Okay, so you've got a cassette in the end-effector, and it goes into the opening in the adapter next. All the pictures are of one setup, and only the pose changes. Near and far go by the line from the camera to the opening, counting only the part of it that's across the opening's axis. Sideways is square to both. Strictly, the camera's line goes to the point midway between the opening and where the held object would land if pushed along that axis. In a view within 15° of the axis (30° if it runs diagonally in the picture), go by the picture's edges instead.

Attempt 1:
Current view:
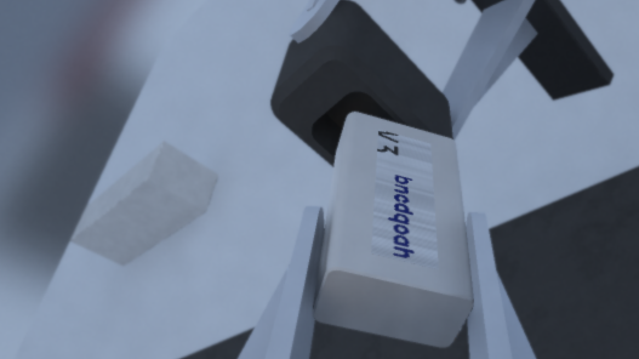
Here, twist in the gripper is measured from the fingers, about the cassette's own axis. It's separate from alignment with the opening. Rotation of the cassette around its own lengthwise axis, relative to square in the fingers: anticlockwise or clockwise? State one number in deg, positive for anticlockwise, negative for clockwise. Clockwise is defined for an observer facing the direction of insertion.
-16
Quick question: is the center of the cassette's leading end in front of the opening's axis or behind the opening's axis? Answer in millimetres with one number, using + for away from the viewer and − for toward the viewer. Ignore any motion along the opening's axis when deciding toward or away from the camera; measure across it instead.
-5
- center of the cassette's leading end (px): [395, 149]
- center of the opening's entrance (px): [375, 149]

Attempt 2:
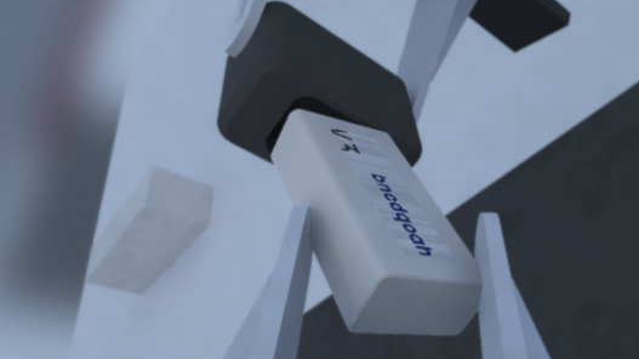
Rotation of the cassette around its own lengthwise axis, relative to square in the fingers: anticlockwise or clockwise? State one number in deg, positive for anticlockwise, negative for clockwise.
-29
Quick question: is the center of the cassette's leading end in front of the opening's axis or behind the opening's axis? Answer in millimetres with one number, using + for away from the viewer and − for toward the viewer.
-4
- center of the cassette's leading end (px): [331, 146]
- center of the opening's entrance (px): [336, 150]

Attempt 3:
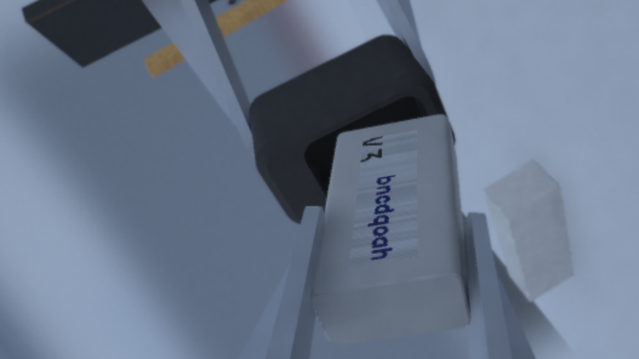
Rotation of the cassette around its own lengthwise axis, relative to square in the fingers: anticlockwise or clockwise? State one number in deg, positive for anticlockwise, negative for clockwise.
15
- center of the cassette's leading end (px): [397, 148]
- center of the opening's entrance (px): [373, 151]
